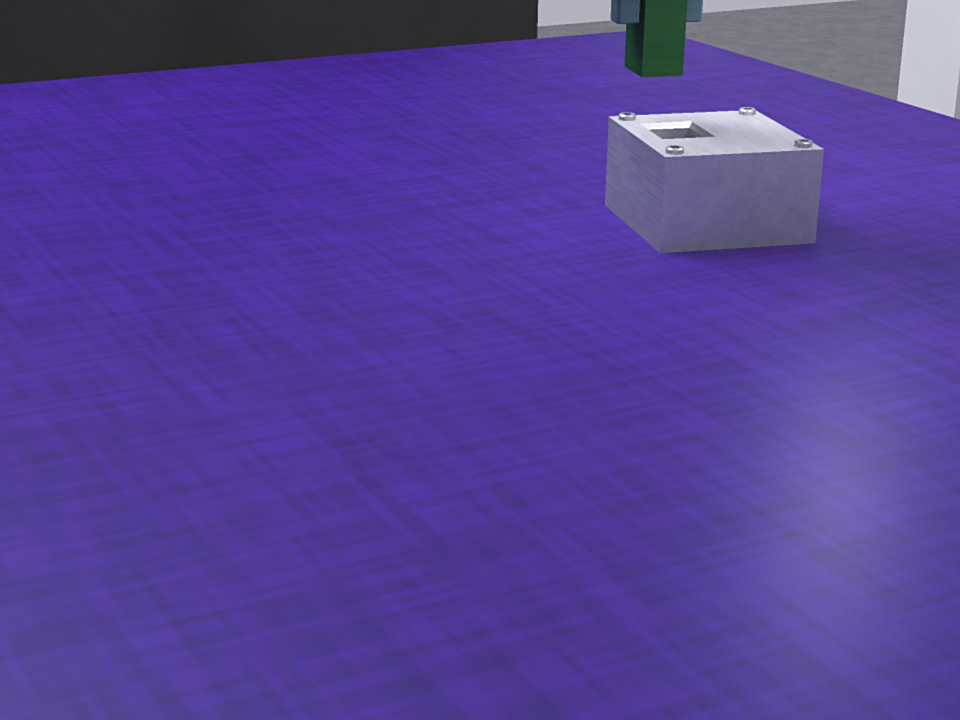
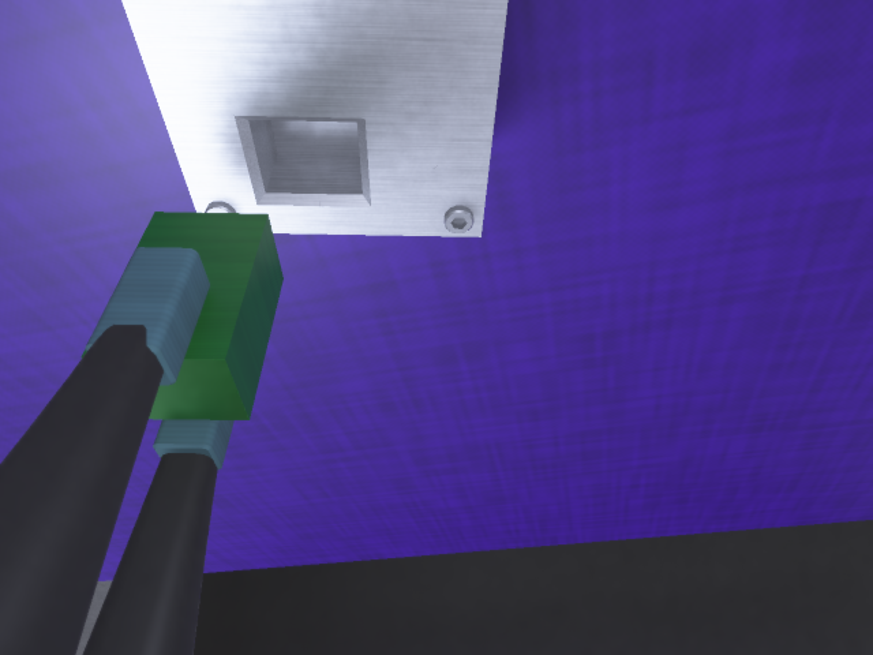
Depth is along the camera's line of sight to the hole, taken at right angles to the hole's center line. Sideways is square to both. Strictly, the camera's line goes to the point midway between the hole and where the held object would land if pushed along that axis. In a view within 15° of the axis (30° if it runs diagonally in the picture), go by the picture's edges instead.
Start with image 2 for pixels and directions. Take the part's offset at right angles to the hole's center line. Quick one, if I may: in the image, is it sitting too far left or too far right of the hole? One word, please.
left
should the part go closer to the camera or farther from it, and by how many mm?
closer to the camera, 11 mm
